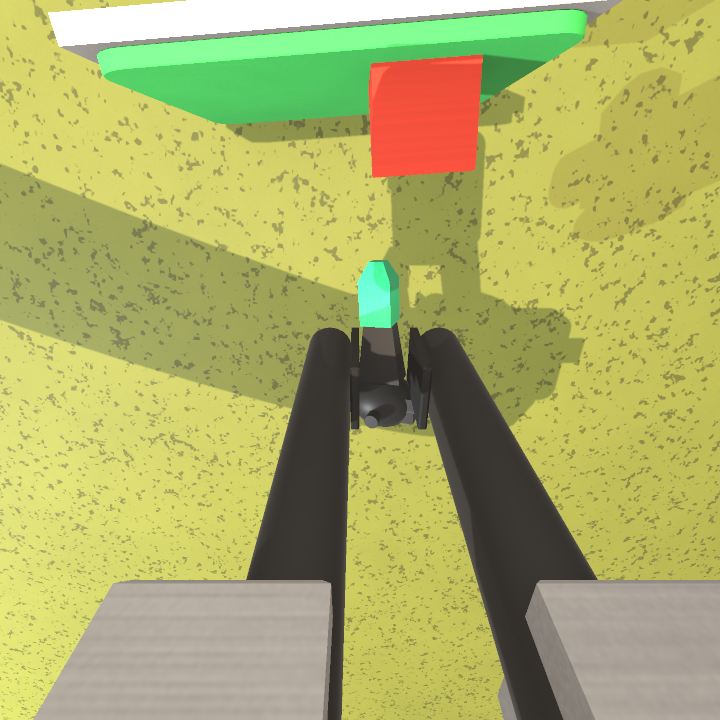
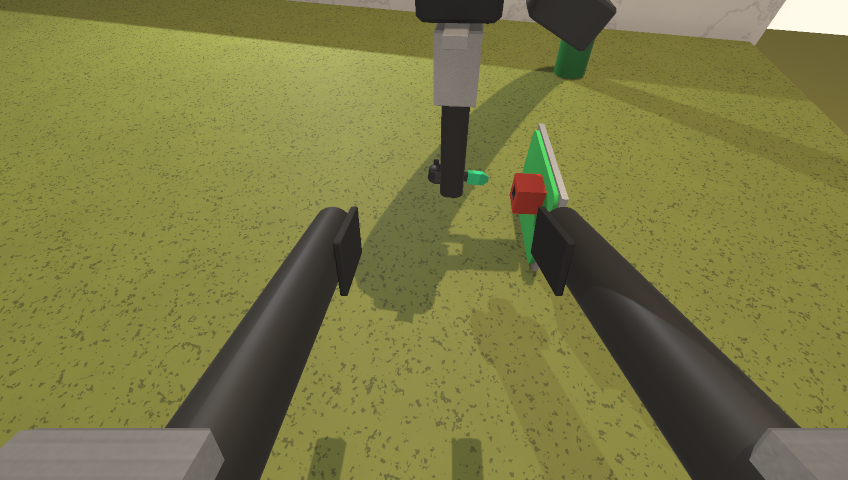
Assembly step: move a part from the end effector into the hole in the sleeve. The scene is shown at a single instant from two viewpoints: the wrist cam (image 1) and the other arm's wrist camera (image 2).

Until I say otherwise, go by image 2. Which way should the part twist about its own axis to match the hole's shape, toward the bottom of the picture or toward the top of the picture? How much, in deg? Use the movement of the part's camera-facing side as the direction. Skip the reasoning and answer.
Down, 21°

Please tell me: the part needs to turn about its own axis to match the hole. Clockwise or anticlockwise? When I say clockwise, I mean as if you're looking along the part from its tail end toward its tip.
Clockwise

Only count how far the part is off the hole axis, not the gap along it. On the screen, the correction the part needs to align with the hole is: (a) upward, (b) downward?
(b) downward

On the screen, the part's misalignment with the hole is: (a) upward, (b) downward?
(a) upward

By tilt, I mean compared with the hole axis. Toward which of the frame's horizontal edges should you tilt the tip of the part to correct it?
Toward the top edge

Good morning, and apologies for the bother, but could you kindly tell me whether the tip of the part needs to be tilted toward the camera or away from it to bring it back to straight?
Toward

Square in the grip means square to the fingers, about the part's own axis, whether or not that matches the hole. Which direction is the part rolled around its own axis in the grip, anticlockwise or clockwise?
Anticlockwise

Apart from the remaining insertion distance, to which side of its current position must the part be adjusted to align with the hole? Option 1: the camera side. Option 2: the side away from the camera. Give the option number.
1

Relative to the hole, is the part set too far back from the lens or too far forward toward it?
Too far back from the lens, 5.9 mm.
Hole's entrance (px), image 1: (418, 174)
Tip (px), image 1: (378, 261)
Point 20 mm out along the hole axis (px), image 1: (417, 257)
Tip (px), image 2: (488, 179)
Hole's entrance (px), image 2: (513, 193)
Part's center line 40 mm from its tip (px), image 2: (437, 173)
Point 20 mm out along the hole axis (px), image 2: (487, 192)
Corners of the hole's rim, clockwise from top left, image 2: (514, 185), (515, 192), (513, 201), (511, 193)
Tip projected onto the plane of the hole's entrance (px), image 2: (513, 180)
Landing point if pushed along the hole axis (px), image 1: (374, 177)
